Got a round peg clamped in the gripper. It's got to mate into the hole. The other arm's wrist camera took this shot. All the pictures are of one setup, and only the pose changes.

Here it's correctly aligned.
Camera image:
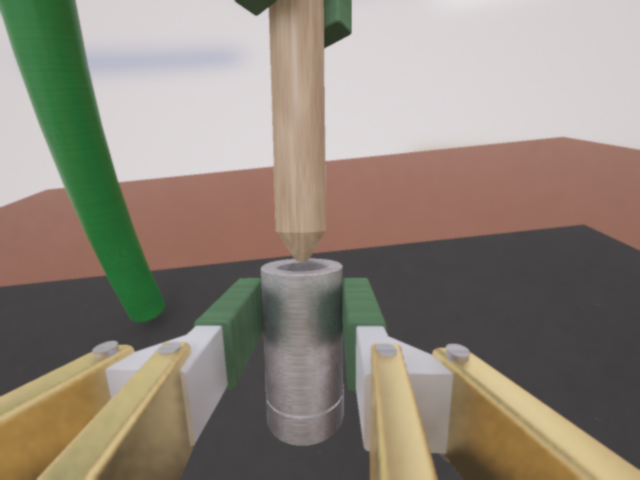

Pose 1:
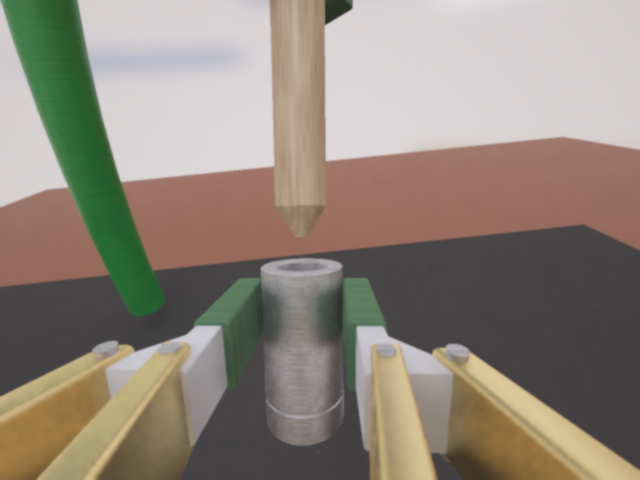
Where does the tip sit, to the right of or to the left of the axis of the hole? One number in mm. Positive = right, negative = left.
0.0

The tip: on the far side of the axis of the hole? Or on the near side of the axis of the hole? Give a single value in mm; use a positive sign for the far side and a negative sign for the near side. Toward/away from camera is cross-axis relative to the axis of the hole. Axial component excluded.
0.0

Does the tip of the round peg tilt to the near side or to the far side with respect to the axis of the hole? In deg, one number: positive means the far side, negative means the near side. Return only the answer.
0

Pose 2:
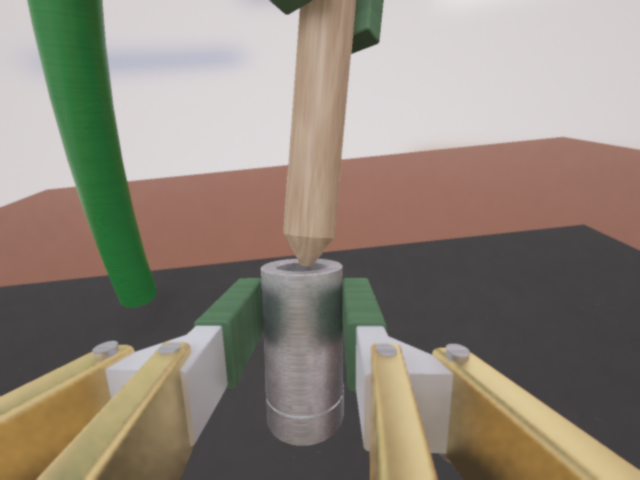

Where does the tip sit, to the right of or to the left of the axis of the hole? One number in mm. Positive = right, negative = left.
1.8

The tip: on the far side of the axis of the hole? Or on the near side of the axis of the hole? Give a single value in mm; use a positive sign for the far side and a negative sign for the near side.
-1.8

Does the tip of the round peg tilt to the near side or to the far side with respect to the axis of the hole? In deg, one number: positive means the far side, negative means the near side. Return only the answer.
0

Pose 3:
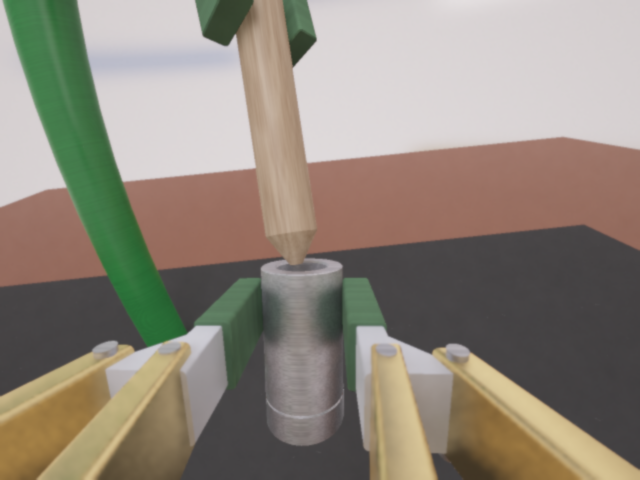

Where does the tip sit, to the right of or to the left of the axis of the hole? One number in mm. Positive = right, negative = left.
-2.3

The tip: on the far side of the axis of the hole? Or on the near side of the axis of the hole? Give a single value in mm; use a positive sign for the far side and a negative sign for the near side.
-2.9

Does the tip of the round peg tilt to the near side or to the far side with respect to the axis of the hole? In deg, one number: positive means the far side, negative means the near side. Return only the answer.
-7

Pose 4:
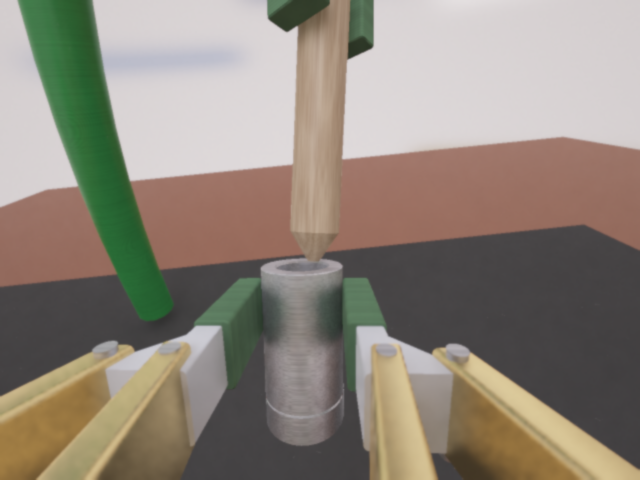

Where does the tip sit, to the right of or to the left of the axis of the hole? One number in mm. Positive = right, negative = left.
4.9

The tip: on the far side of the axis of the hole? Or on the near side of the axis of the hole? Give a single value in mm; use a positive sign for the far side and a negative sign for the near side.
3.9

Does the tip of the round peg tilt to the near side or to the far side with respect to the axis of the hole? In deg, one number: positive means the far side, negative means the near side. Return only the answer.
-2

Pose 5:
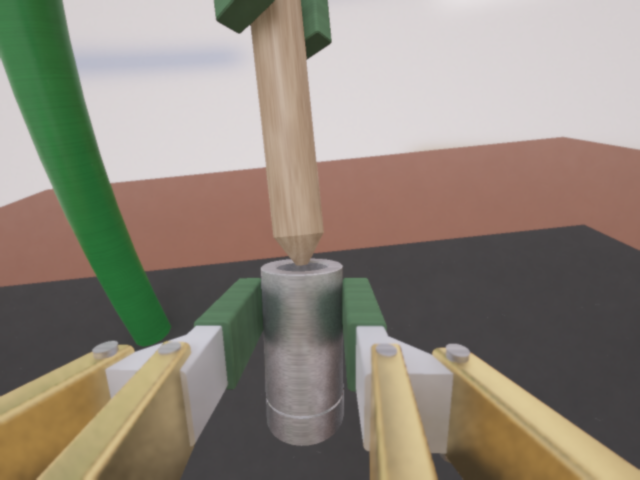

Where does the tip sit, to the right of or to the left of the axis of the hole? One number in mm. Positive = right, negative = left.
0.0

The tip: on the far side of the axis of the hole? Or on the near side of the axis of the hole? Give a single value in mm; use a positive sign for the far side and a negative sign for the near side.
0.0

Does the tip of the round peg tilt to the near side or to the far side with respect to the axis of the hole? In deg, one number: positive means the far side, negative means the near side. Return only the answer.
-3

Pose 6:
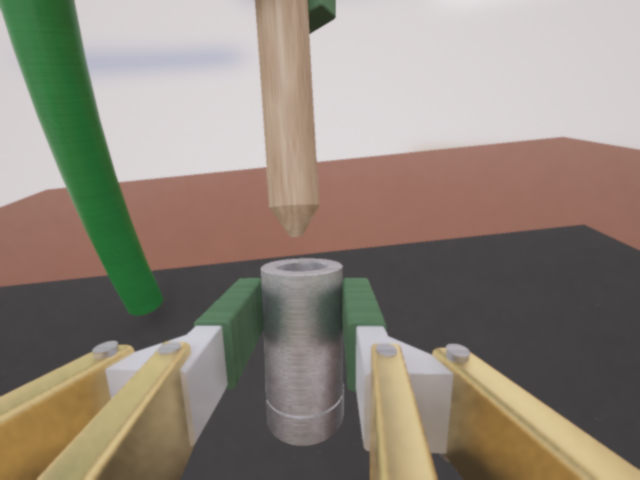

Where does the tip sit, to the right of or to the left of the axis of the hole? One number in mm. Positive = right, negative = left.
-2.0

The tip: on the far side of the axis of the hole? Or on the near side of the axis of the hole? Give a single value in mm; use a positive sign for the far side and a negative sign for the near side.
2.1

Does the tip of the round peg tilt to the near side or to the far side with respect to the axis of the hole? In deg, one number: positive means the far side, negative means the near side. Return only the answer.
-2

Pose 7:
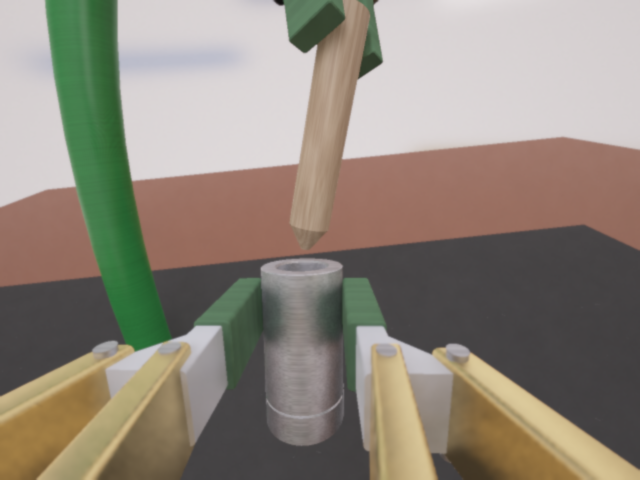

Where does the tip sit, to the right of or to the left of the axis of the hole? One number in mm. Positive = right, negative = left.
1.7

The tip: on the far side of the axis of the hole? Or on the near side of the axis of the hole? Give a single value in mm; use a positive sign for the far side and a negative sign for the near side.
31.7

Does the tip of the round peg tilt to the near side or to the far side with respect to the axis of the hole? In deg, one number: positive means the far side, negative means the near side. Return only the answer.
9
